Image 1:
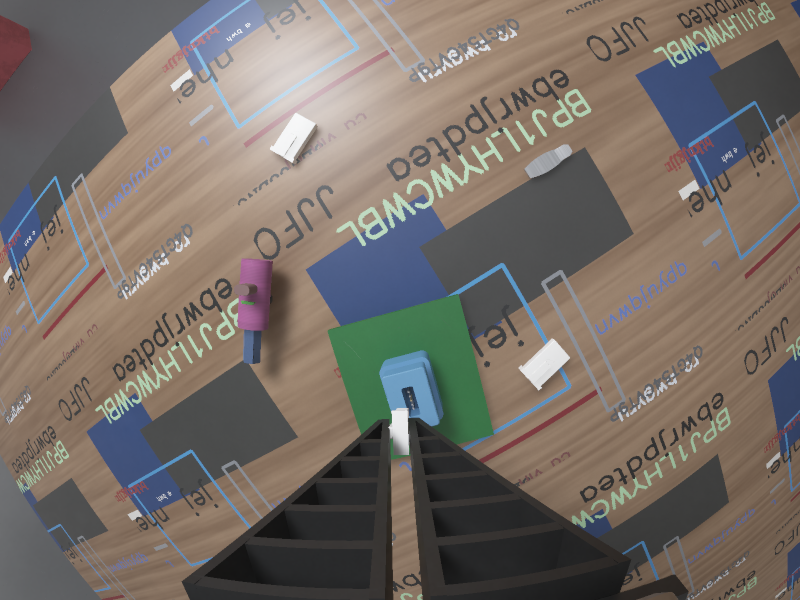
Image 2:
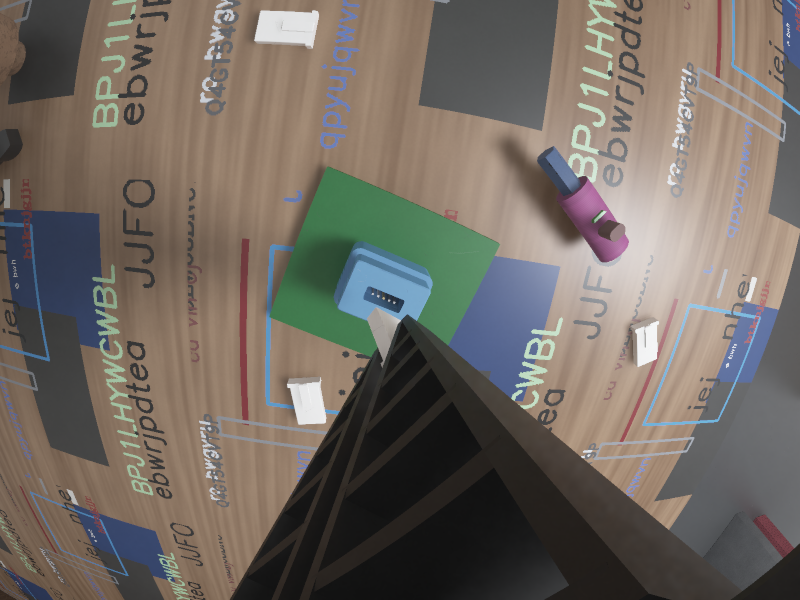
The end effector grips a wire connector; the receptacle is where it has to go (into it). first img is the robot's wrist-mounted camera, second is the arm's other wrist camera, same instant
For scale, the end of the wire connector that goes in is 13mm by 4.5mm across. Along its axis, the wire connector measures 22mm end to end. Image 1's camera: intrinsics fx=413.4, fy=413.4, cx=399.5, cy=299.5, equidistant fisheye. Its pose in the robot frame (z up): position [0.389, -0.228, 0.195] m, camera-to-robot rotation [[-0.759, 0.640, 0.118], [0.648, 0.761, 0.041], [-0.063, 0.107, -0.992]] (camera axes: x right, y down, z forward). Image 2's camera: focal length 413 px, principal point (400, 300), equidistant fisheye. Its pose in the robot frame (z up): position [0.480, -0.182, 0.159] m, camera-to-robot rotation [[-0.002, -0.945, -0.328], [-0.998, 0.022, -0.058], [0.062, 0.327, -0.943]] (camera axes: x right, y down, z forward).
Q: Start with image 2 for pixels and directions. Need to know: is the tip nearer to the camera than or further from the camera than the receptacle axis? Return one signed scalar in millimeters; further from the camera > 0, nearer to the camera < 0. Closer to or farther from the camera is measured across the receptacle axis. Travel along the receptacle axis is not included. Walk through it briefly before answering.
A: Image 2: tip at (389, 322), receptacle at (383, 299)
Image 1: tip at (403, 425), receptacle at (410, 401)
Let g be the gap along the axis, d the offset away from image 2's camera, and s the offset to the right in image 2
s ≈ 1.0 mm
In image 2 it looks 6.4 mm out along the axis: 0.33 g + 0.94 d - 0.01 s = 6.4
In image 1 it looks 9.0 mm out along the axis: 0.35 g - 0.72 d - 0.6 s = 9.0
Solving: g = 24.1 mm, d = -1.6 mm
So: -1.6
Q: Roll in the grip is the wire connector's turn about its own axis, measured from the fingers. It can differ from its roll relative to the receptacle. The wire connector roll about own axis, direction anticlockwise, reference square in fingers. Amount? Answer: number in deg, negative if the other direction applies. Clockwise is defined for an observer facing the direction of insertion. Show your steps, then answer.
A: Across its tip, its midline runs from (384, 328) to (393, 316)
Square in the fingers, that would run from (384, 328) to (393, 316)
So it's rolled about 0°
So: 0
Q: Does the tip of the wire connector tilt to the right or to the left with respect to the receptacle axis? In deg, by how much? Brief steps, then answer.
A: Tip at (389, 322)
10 mm back along its center line: (398, 342)
If it were straight, that would be at (390, 336)
The difference has a component of 7.6 px to the right
At about 3.84 px/mm, that's 7.6 / 3.84 = 2.0 mm
Its tail end leans asin(2.0 / 10) = 12° that way, so its tip points to the left
So: 12° left
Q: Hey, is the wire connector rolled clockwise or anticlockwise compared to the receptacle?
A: Clockwise
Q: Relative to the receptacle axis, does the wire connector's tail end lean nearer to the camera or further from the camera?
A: Further
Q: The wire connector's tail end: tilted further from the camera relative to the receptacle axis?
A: Yes
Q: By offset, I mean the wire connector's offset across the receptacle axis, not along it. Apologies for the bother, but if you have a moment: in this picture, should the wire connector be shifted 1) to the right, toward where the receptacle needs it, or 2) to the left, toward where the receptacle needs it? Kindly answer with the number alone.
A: 2
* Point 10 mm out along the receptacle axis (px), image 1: (410, 410)
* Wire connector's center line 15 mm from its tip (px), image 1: (401, 430)
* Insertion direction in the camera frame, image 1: [0.06, -0.11, 0.99]
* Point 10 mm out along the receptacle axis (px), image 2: (384, 310)
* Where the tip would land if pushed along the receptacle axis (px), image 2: (386, 294)
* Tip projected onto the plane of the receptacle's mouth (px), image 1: (406, 402)
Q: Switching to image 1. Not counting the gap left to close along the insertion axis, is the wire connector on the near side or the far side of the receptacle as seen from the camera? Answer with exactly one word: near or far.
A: far
